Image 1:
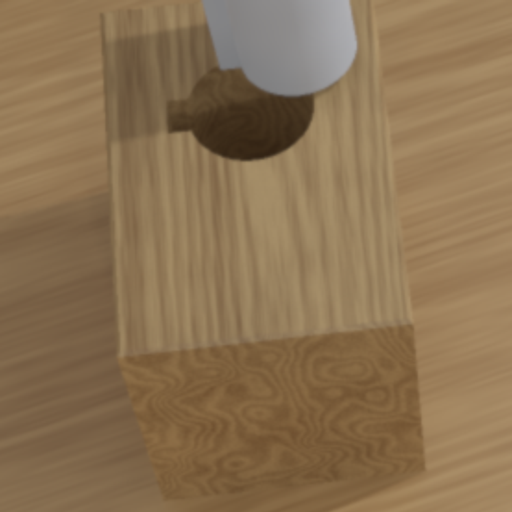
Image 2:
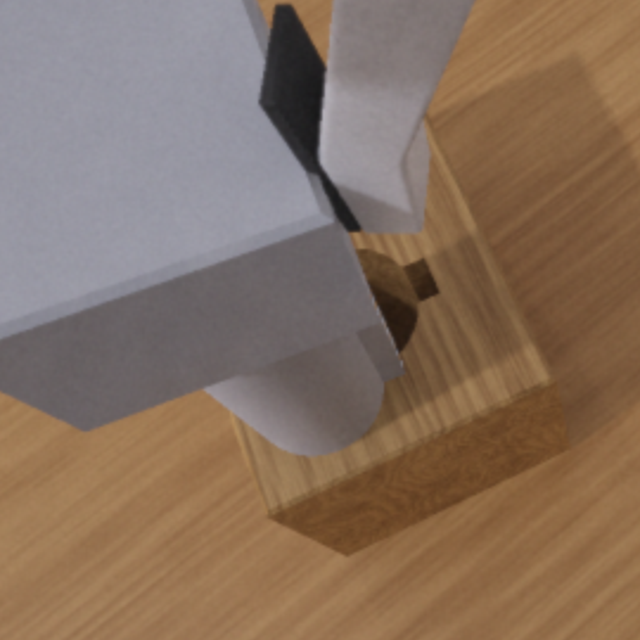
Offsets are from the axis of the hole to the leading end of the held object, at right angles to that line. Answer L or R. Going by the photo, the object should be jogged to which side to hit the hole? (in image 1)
L
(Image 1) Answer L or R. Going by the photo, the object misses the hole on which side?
R
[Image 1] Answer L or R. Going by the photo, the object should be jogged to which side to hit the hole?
L
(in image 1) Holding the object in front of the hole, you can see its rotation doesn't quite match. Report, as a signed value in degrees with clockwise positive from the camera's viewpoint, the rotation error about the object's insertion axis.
+3 degrees
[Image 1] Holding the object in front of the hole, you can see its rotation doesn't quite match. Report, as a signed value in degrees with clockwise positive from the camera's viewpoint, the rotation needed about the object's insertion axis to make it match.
-3 degrees
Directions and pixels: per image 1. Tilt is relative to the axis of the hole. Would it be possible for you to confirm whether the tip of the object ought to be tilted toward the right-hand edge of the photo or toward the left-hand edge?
It ought to be tilted toward the left-hand edge.
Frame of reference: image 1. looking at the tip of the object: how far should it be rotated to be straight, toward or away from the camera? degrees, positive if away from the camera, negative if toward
+4°
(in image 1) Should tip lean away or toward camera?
away
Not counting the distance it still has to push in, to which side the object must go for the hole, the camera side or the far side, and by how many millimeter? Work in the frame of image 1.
To the camera side, 13 mm.
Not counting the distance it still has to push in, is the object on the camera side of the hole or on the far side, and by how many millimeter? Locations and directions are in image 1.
On the far side, 13 mm.
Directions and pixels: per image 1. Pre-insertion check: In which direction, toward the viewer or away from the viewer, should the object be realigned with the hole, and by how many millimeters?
Toward the viewer, 13 mm
